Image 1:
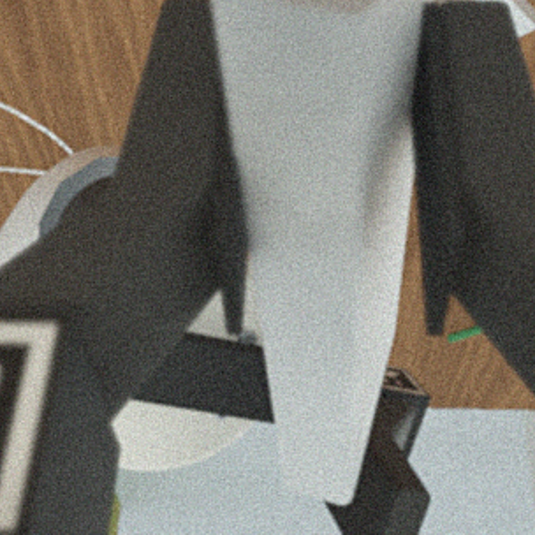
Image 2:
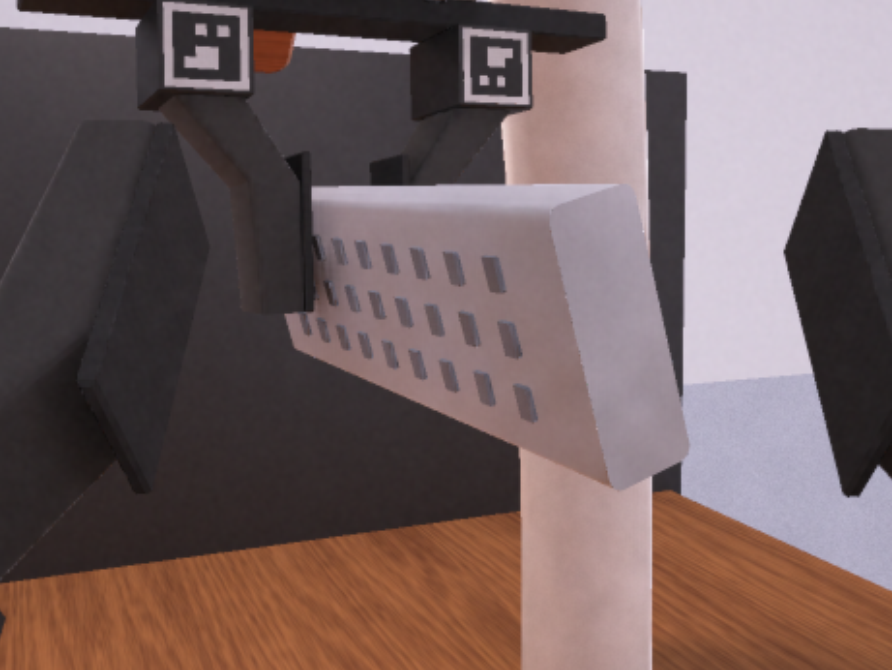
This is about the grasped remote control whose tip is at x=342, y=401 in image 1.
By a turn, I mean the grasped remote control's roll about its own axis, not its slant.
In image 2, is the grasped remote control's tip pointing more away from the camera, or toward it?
toward
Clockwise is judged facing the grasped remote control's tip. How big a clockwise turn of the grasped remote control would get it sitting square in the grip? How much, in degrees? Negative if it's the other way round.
+16
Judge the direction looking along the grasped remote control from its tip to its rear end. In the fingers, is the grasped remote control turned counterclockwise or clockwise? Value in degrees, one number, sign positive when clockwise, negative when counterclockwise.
-16
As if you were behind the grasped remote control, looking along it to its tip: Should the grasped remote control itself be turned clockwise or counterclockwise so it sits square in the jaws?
counterclockwise
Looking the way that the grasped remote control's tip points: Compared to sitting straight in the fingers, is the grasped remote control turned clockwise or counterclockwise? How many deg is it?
clockwise, 16 degrees
